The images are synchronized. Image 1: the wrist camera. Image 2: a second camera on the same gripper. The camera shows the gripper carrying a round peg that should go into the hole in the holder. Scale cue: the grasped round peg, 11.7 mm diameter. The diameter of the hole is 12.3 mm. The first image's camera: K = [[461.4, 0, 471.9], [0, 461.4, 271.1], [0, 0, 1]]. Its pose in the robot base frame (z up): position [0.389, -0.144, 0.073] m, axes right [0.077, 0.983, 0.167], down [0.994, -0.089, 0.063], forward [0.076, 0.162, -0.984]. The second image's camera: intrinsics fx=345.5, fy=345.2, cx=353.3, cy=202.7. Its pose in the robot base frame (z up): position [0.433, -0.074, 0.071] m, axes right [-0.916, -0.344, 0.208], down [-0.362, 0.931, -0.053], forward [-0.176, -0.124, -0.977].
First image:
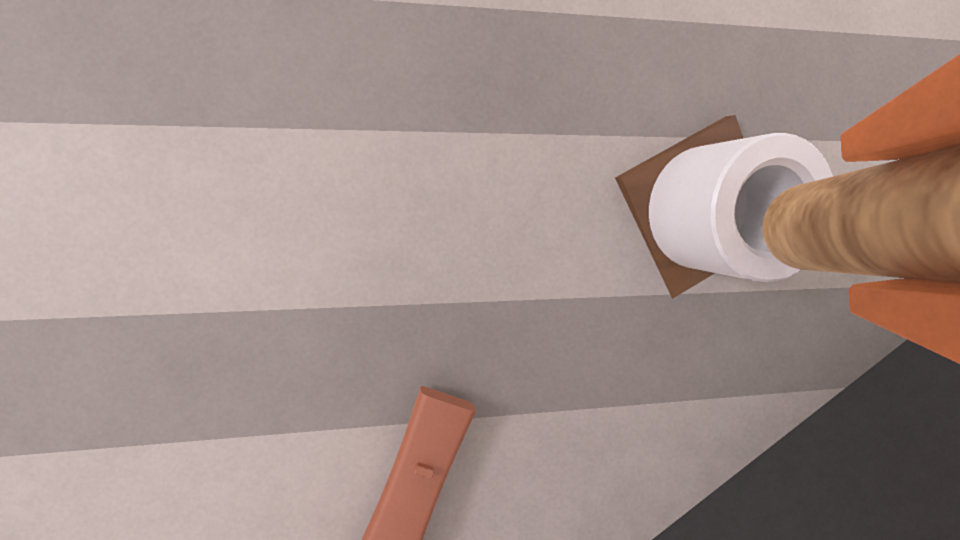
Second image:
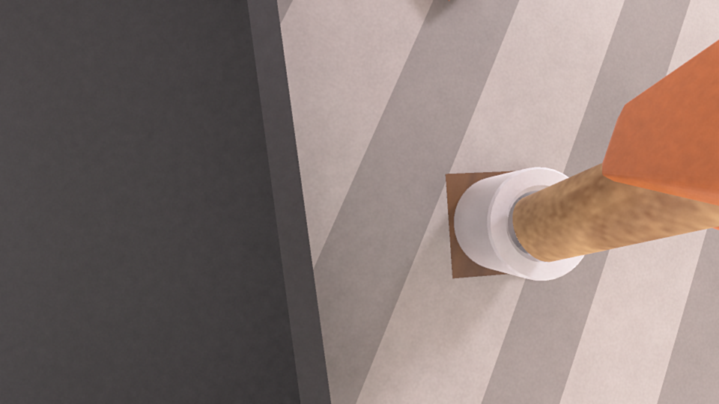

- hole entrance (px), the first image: (777, 209)
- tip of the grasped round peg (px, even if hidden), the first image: (806, 227)
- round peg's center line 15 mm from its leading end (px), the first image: (887, 220)
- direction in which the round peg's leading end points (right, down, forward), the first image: [0.15, -0.05, 0.99]
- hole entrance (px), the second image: (542, 223)
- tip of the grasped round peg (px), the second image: (536, 229)
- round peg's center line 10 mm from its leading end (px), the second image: (591, 211)
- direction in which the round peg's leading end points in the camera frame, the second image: [-0.34, 0.33, 0.88]
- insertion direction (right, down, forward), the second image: [-0.12, 0.05, 0.99]
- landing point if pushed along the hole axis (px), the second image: (526, 228)
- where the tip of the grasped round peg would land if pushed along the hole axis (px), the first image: (788, 226)
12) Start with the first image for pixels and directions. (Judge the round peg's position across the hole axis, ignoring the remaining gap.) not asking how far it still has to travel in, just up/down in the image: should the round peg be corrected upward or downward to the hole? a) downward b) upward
b
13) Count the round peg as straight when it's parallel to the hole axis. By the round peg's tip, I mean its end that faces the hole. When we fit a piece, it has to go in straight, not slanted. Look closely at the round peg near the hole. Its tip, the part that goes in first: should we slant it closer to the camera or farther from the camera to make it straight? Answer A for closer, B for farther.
A
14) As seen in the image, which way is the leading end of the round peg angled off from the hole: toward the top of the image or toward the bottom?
bottom
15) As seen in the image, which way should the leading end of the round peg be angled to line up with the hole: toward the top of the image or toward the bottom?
top
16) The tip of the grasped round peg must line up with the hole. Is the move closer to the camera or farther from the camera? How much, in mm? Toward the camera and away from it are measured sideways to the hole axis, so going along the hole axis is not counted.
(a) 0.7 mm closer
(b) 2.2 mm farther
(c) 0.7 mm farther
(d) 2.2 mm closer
d
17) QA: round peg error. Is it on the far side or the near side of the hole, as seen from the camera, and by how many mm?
Far side, 2.2 mm
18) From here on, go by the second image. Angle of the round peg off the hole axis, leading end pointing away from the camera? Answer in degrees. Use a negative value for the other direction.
-13
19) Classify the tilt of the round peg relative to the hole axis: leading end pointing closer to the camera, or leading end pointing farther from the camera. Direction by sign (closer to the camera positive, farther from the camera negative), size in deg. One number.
13
